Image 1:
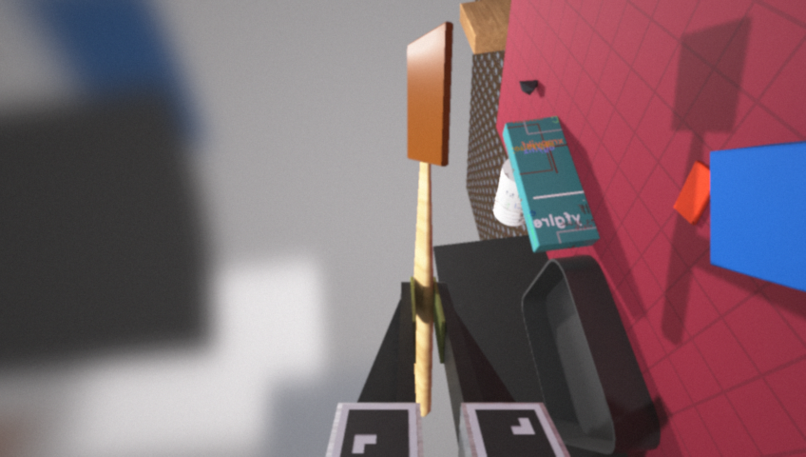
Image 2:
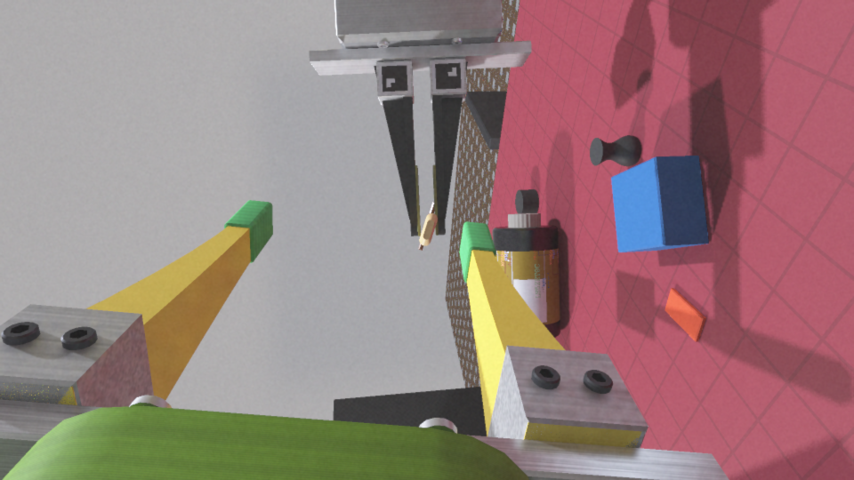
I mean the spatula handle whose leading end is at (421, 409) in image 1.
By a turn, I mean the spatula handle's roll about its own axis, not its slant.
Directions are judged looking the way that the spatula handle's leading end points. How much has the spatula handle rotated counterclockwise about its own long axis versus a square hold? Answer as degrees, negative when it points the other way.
20
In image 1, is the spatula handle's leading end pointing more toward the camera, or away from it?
Away
